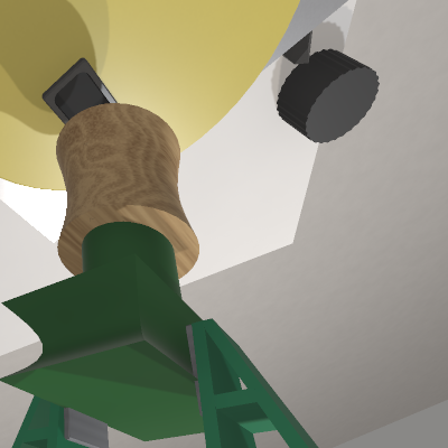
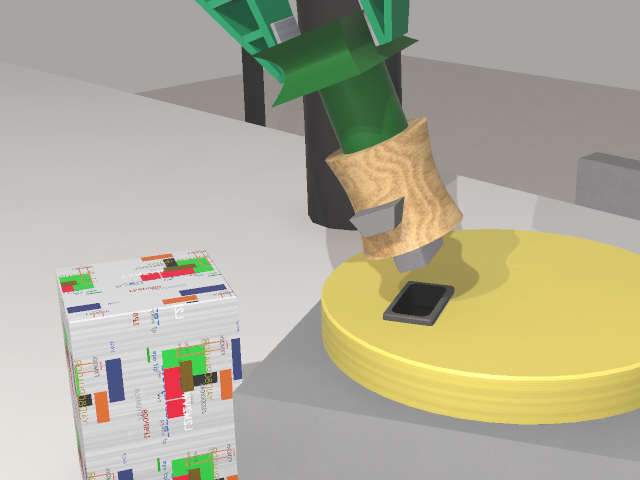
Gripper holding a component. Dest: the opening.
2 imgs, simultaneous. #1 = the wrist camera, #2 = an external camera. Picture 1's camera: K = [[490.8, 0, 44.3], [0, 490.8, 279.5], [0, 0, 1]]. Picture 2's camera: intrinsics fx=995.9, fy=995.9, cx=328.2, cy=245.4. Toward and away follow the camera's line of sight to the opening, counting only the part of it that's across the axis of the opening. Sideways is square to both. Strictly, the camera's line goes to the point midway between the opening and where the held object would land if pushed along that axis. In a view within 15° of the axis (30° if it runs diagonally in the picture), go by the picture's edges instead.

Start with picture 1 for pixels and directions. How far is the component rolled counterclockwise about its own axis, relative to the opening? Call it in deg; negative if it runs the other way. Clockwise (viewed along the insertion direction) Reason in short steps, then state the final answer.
Across its tip, its midline runs from (102, 144) to (130, 130)
Matched to the opening, that would run from (102, 144) to (130, 130)
So it's rolled about 0°
=> 0

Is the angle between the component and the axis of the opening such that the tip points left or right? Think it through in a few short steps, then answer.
Tip at (116, 137)
50 mm back along its center line: (134, 304)
If it were straight, that would be at (218, 261)
The difference has a component of 93.5 px left
At about 4.99 px/mm, that's 93.5 / 4.99 = 18.7 mm
Its back end leans asin(18.7 / 50) = 22° that way, so its tip points right
=> Right

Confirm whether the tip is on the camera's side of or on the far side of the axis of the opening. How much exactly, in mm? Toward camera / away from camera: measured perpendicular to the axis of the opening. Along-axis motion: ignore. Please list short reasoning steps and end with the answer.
Picture 1: tip at (116, 137), opening at (90, 112)
Picture 2: tip at (422, 257), opening at (419, 299)
Let g be the gap along the axis, d the offset away from picture 1's camera, and s the offset to the right in picture 1
s ≈ 1.1 mm
In picture 1 it looks 9.4 mm out along the axis: 0.57 g + 0.82 d - 0.01 s = 9.4
In picture 2 it looks 12.0 mm out along the axis: 0.92 g - 0.39 d - 0.1 s = 12.0
Solving: g = 13.9 mm, d = 1.8 mm
=> Far side, 1.8 mm
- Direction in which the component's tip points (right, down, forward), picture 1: [0.00, -0.86, 0.52]
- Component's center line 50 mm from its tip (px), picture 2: (359, 95)
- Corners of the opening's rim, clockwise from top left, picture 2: (411, 282), (448, 287), (428, 317), (389, 312)
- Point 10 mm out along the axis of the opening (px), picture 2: (419, 267)
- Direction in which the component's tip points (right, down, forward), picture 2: [0.37, 0.91, 0.20]
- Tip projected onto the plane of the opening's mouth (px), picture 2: (421, 302)
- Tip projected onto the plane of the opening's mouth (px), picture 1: (96, 113)

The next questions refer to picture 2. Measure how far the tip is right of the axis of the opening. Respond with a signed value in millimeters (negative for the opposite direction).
+0.6
